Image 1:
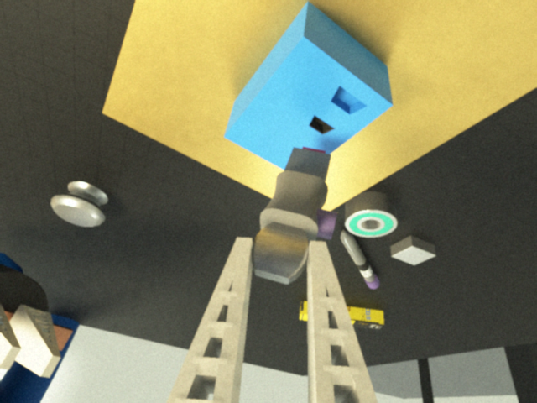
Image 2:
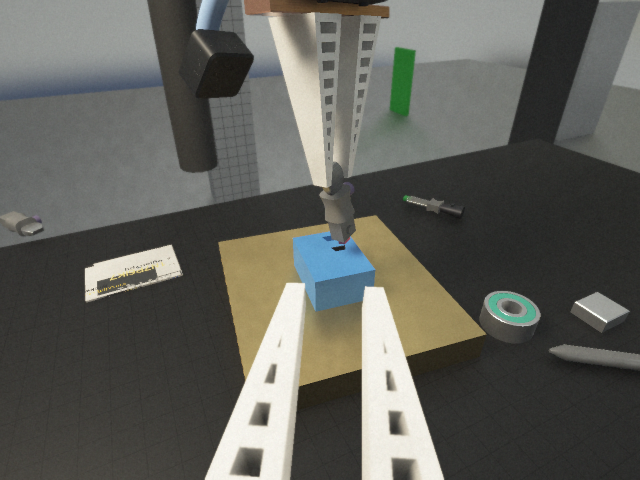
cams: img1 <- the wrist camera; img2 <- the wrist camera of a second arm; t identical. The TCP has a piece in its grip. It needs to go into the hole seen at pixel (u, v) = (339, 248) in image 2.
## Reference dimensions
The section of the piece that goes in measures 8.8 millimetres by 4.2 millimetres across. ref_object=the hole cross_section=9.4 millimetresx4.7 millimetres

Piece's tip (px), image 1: (313, 152)
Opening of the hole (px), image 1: (320, 126)
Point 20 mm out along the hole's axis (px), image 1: (318, 165)
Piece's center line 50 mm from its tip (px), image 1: (277, 261)
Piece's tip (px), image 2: (345, 241)
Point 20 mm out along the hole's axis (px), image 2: (339, 222)
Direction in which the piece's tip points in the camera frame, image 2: [0.20, 0.79, 0.58]
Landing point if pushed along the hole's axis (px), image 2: (344, 252)
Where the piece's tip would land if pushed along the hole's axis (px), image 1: (314, 136)

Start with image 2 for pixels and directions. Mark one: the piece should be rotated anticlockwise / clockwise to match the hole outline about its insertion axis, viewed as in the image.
clockwise

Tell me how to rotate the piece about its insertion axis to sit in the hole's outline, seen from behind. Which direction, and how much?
Clockwise, 34 degrees

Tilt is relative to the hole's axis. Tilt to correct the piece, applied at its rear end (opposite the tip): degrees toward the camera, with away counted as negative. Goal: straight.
-5°

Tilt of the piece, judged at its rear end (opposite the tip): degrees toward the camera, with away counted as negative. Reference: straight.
5°

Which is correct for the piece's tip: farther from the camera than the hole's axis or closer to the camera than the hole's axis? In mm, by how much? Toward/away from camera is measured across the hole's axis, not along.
Closer, 4 mm

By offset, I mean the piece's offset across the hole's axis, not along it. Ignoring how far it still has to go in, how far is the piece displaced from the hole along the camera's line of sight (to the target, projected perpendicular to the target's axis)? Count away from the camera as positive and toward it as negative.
-4 mm

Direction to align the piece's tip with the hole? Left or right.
Left

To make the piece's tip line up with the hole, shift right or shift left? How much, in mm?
Left, 4 mm

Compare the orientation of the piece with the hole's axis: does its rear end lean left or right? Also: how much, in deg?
Left, 11°

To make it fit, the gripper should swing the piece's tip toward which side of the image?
Left

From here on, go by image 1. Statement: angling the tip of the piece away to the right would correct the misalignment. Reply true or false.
false

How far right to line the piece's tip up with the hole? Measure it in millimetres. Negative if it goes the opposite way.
2
